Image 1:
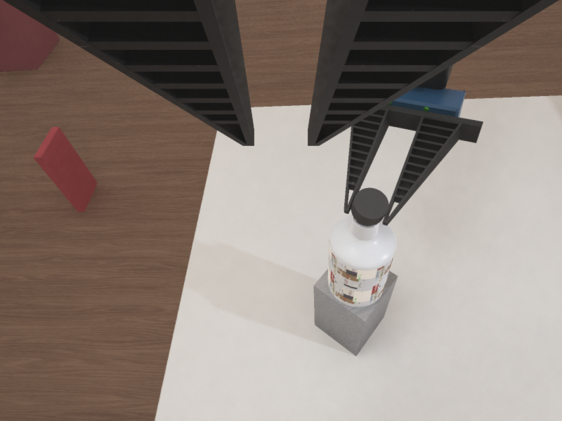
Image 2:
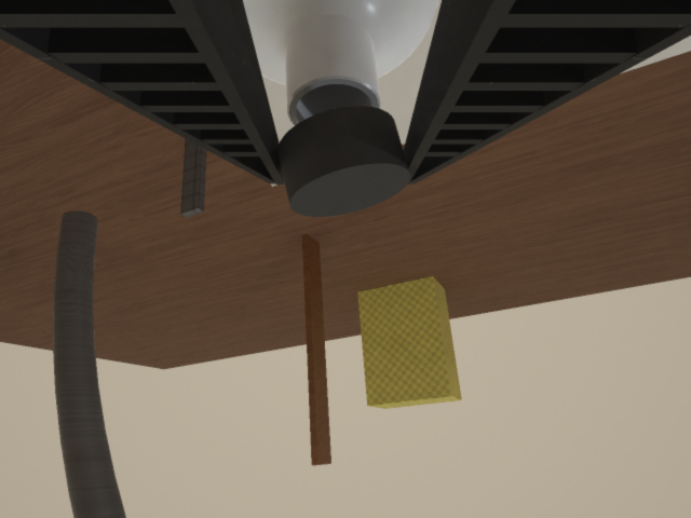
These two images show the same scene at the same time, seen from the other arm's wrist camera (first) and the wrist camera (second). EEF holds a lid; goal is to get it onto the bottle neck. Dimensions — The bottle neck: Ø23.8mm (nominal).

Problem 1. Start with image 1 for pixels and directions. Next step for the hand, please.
Tilt the lid's rear end 7.4° left and 10.6° farther from the camera, pivoting on its leading end. Move the lid 1 mm closer to the camera. Then slide it straight on.
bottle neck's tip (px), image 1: [366, 217]
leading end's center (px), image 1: [367, 210]
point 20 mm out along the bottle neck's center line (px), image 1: [368, 203]
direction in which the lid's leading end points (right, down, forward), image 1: [0.00, 0.43, 0.90]
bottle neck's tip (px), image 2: [334, 111]
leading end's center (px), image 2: [336, 139]
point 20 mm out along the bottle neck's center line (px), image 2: [339, 179]
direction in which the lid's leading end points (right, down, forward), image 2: [-0.23, -0.95, 0.22]
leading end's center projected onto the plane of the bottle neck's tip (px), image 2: [334, 108]
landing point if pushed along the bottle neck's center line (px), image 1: [366, 216]
